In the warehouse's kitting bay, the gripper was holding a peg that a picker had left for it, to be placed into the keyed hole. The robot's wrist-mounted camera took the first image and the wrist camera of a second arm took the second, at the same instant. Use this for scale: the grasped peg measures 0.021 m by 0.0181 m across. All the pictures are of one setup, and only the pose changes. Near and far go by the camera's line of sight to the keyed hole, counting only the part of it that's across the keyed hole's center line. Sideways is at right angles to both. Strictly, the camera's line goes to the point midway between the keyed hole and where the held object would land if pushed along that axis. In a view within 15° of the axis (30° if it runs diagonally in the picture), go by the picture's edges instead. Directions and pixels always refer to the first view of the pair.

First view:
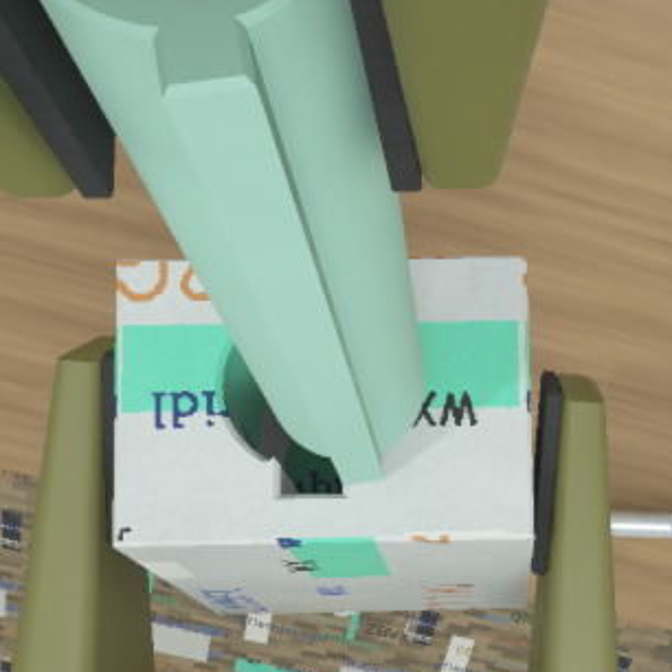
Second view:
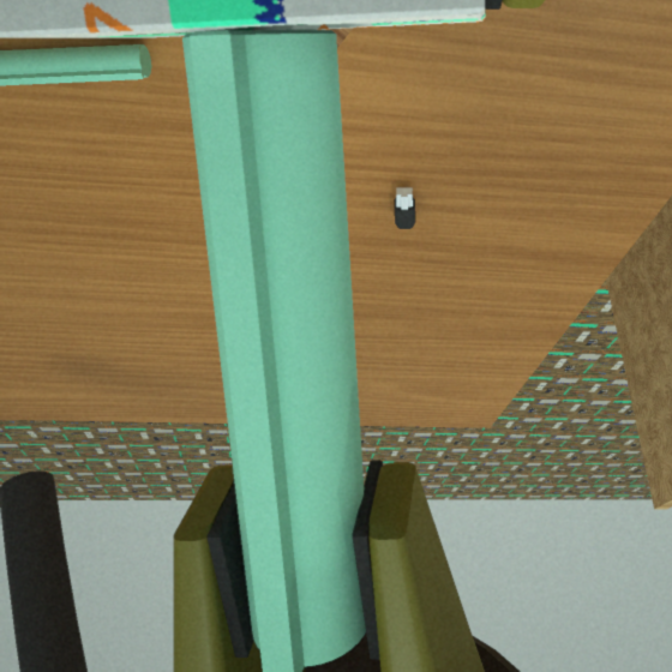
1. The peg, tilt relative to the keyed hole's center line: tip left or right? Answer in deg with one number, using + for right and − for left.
0
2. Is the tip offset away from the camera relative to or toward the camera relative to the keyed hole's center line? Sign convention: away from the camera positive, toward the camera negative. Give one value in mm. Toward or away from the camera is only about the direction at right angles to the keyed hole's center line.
-2.0
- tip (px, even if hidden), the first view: x=347, y=384

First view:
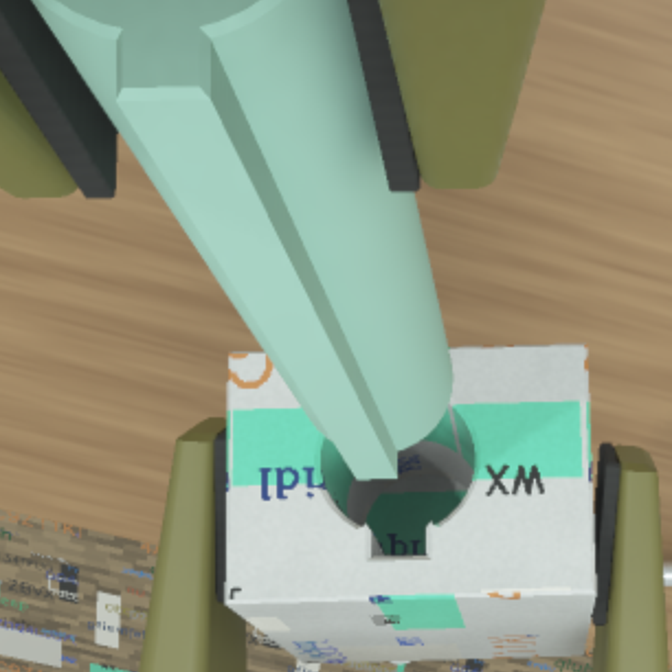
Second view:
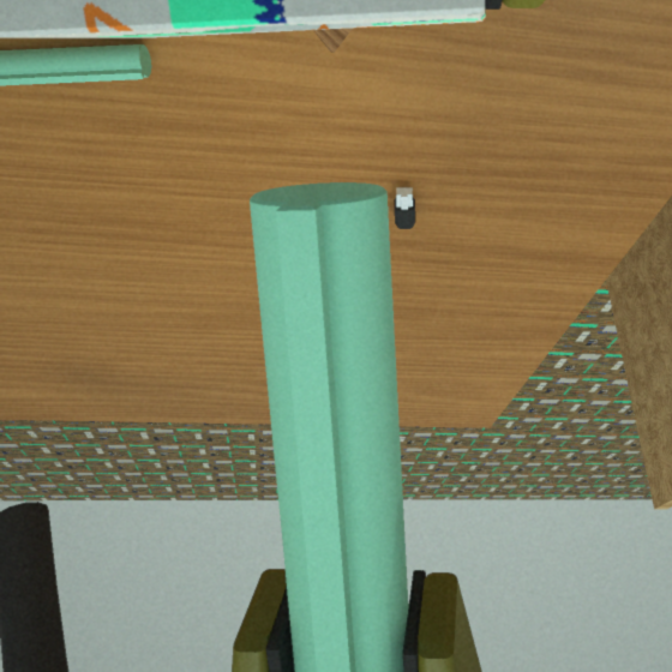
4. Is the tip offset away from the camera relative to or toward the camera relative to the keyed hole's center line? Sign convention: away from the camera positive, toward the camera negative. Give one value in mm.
3.0
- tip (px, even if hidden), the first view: x=376, y=379

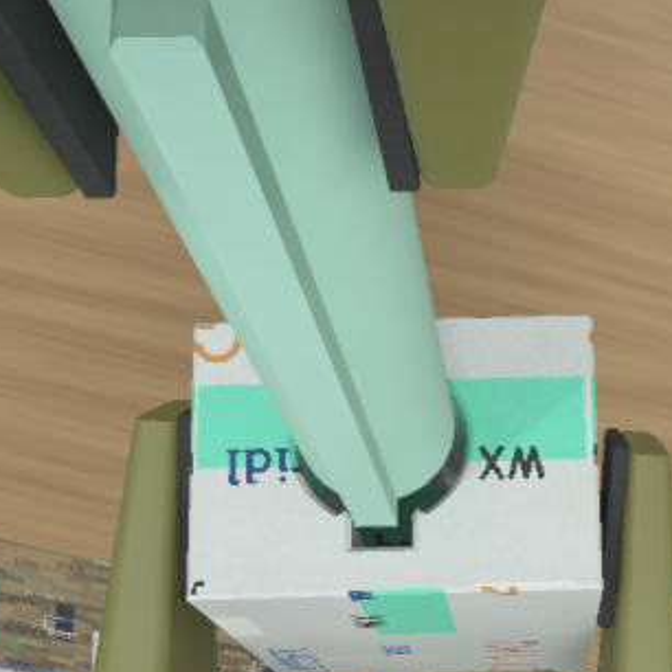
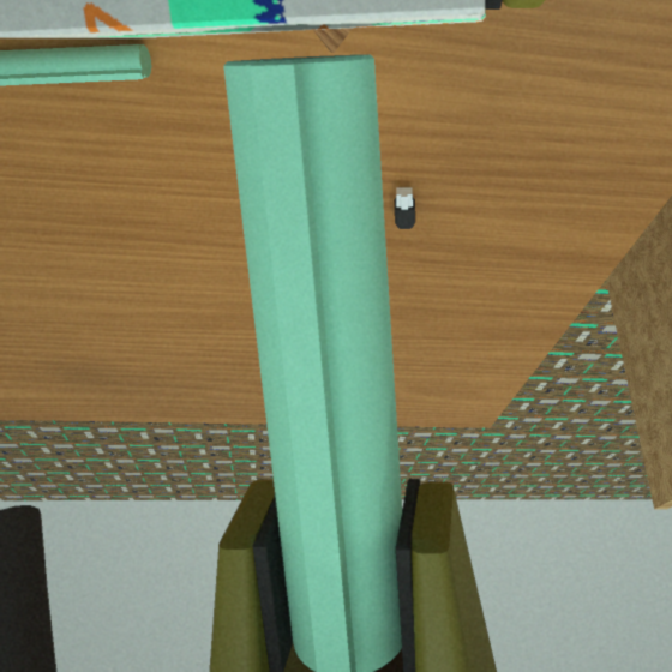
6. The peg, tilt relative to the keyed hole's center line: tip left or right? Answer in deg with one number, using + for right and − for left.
0
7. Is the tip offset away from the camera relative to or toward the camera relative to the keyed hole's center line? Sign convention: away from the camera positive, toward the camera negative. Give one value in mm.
0.0
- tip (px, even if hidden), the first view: x=377, y=428
